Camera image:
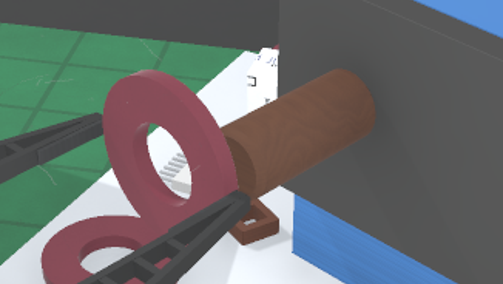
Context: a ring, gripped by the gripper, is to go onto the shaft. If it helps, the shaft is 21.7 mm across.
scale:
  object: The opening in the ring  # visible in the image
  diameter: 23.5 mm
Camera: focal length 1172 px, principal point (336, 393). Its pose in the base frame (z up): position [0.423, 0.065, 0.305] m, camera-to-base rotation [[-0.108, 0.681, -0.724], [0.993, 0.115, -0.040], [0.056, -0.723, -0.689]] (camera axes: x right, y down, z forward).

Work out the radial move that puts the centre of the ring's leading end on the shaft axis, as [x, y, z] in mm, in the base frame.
[5.4, 7.8, -3.8]
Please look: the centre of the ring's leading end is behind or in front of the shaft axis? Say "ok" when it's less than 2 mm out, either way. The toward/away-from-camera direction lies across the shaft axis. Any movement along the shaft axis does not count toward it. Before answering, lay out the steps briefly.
Leading end at (176, 158), shaft at (232, 166)
Gap along the axis ≈ 12.2 mm
Pushed straight on, it lands at (208, 141)
Its miss has a component of 9.8 px away from the viewer
Scale that way ≈ 2.15 px/mm
Offset = 9.8 / 2.15 = 4.6 mm
=> Behind
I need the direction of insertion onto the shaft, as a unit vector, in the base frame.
[-0.82, 0.57, 0.00]
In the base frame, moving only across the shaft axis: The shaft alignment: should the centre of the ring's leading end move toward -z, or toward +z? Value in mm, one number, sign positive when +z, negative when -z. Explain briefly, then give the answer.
Move toward the bottom of the picture ≈ 9.1 mm, along [0.38, 0.54, -0.75]
Move away from the viewer ≈ -4.6 mm, along [-0.43, -0.62, -0.66]
z: 9.1 × -0.75 + -4.6 × -0.66 = -3.8 mm
=> -3.8
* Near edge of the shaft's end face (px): (250, 157)
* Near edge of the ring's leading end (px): (222, 132)
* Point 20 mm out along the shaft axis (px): (179, 195)
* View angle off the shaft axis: 53°
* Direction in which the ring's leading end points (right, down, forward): [0.67, -0.47, 0.57]
